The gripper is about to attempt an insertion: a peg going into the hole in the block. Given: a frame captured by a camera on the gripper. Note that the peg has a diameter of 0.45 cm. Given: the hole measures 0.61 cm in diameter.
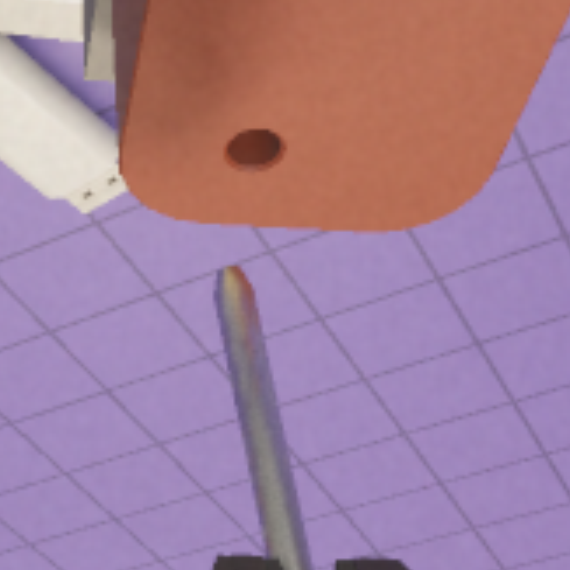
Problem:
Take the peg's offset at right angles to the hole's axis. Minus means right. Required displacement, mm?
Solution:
-4 mm
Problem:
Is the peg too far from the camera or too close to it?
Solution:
Too far from the camera, by 1 mm.
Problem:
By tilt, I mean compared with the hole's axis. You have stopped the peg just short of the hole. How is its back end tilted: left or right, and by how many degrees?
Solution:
Right, 5°
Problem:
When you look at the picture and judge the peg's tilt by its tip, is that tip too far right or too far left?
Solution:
The tip is too far left.
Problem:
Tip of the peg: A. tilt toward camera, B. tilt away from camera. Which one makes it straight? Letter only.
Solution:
B
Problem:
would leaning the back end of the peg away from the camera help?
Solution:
no
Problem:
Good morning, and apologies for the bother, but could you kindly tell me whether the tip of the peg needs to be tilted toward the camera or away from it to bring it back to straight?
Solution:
Away
